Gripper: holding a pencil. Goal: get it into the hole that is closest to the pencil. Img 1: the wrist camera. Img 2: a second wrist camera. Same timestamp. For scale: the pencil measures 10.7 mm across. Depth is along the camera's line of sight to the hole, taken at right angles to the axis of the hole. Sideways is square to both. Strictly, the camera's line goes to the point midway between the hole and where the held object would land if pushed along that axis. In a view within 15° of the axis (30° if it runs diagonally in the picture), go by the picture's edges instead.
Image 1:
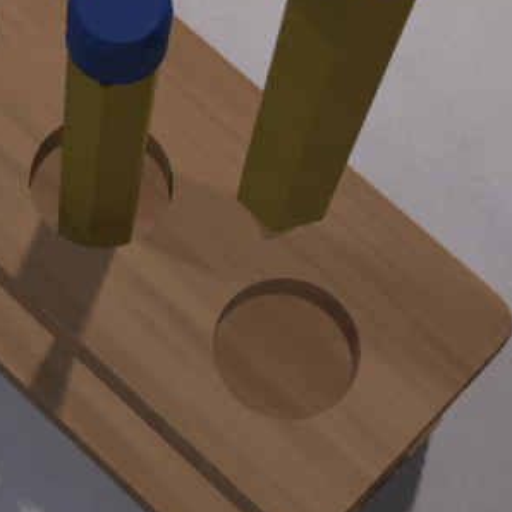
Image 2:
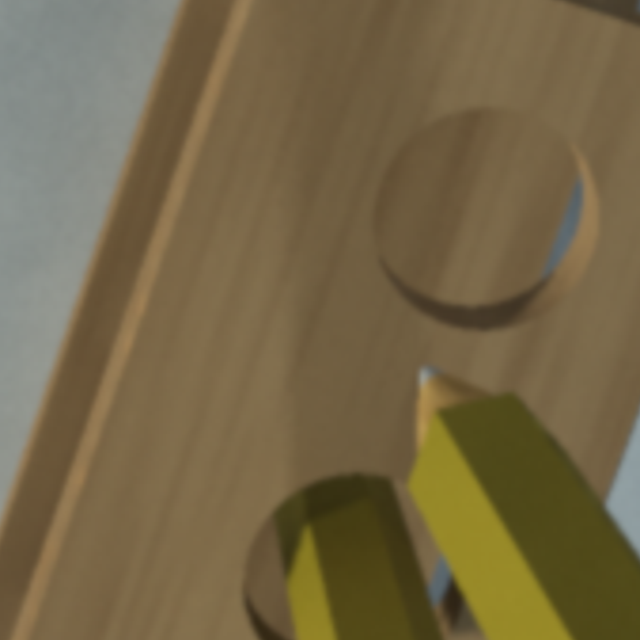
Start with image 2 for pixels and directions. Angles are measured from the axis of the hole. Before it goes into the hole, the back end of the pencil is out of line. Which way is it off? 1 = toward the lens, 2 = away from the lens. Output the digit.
2

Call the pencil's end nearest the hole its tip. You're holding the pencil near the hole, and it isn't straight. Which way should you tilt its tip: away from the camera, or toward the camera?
away

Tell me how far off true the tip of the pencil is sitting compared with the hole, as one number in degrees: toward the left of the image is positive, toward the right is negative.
4°

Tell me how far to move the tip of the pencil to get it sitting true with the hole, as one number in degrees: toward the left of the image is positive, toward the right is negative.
-4°

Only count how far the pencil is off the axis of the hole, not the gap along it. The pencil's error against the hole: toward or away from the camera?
Away

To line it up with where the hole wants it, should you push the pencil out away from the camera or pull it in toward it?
Pull in

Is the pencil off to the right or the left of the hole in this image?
The left

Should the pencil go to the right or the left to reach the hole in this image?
The right
